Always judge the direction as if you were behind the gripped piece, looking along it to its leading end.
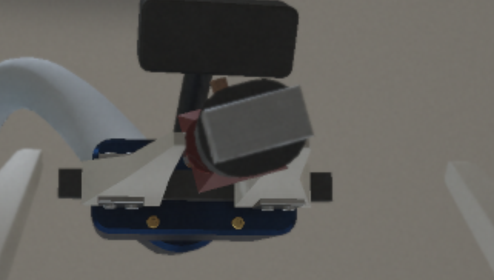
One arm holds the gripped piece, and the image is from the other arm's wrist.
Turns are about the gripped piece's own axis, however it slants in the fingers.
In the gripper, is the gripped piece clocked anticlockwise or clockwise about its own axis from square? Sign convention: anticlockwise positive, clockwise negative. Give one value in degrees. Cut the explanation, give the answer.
-16

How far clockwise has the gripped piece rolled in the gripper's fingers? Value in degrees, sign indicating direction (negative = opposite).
16
